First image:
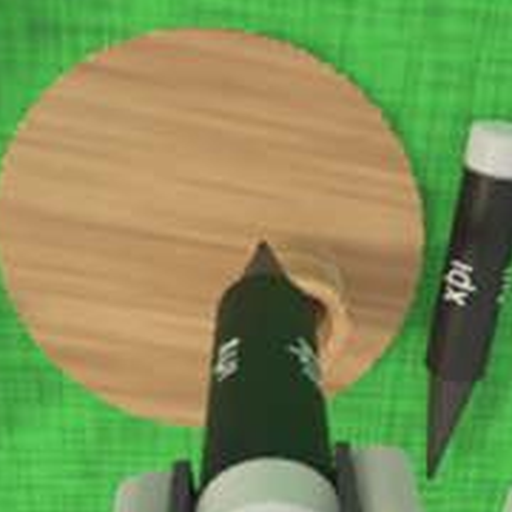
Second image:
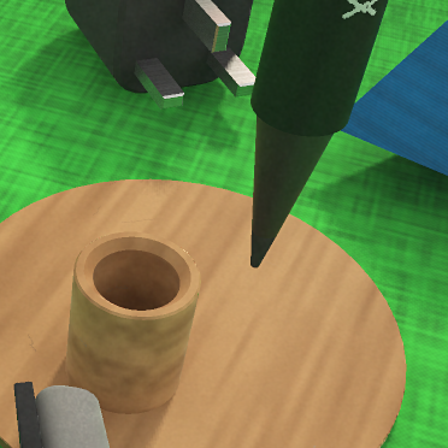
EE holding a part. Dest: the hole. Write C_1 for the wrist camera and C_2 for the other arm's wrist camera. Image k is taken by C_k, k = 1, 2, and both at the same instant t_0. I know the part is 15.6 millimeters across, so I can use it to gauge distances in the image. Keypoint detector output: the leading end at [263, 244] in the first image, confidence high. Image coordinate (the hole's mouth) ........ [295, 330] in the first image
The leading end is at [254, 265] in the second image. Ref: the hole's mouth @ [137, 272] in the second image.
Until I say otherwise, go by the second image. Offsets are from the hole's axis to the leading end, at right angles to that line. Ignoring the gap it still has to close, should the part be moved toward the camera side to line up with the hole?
Yes
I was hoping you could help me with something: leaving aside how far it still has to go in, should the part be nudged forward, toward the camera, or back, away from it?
forward
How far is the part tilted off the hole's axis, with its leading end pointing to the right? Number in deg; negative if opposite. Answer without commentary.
-1
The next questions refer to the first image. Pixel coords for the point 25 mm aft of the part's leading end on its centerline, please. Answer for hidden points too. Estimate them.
[264, 295]
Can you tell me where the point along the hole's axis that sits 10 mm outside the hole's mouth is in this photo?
[297, 353]
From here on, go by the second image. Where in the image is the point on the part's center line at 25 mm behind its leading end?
[286, 154]
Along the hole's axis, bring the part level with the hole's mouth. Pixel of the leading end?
[251, 275]
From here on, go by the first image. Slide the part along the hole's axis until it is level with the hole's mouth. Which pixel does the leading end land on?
[263, 239]
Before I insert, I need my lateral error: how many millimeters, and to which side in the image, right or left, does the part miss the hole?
5.3 mm, left
